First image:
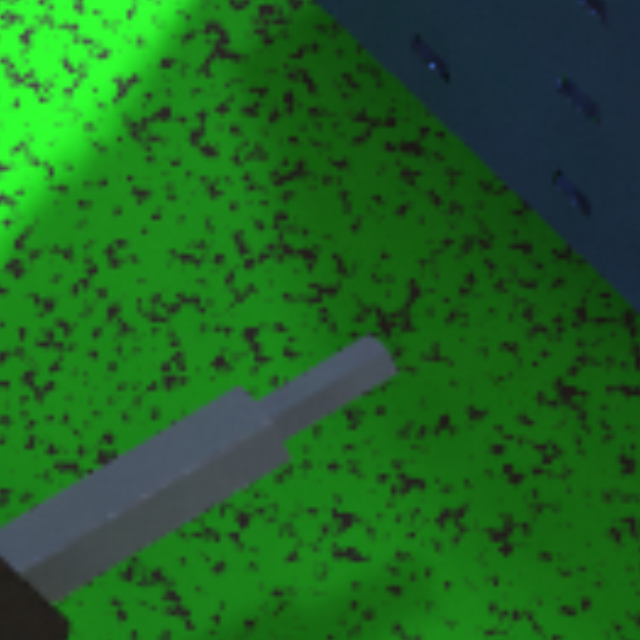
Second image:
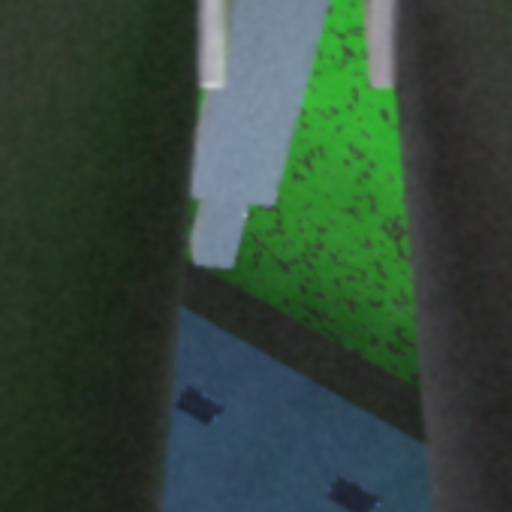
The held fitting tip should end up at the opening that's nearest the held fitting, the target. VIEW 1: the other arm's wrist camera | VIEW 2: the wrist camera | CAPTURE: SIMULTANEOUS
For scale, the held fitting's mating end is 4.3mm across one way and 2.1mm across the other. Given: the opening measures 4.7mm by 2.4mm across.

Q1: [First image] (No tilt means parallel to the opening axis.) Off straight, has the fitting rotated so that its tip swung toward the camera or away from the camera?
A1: Toward the camera
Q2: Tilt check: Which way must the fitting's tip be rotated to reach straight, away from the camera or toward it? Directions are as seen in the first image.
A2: The tip must be rotated 8° away from the camera.
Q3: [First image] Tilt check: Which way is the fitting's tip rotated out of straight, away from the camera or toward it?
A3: The tip is rotated 8° toward the camera.
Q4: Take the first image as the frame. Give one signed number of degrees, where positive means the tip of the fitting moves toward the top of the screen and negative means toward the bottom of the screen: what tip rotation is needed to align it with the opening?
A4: 6
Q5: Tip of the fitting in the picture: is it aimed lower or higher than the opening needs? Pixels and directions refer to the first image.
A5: lower
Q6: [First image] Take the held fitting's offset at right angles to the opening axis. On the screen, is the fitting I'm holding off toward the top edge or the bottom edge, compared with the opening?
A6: bottom
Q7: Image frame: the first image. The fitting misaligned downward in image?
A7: Yes
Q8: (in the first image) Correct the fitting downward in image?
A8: No
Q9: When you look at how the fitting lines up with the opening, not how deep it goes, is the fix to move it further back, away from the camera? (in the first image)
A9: No
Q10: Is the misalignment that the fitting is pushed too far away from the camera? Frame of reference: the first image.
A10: Yes
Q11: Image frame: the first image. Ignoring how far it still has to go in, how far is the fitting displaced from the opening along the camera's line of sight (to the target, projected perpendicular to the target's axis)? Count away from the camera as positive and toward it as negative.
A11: +2.9 mm
